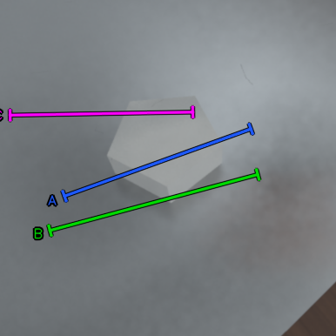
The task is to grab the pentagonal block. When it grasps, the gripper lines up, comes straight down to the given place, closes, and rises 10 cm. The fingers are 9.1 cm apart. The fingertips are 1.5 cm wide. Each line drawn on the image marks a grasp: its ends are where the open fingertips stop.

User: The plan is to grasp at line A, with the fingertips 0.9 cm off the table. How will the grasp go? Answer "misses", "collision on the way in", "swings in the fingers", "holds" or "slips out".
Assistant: holds
